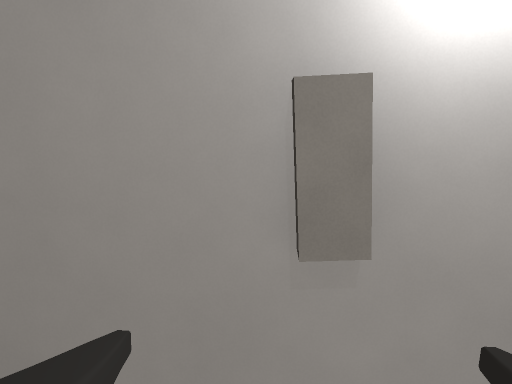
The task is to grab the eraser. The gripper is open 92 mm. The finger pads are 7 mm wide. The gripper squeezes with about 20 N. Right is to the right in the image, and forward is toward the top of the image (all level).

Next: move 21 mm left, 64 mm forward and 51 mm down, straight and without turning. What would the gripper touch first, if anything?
The table
